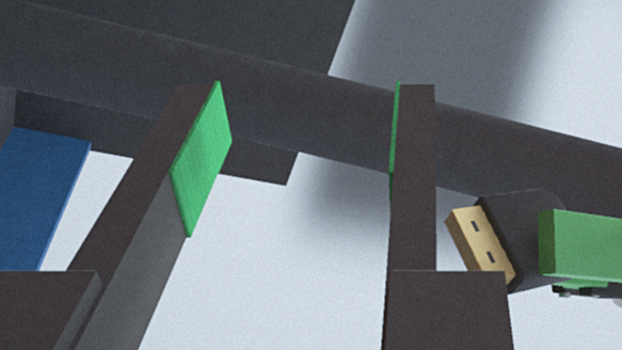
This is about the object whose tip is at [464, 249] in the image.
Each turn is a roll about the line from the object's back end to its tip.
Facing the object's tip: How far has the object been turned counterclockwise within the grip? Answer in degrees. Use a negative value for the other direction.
27.7
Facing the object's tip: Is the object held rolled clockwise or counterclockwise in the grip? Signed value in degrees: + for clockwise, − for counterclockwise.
-27.7
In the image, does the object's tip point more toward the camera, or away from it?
toward
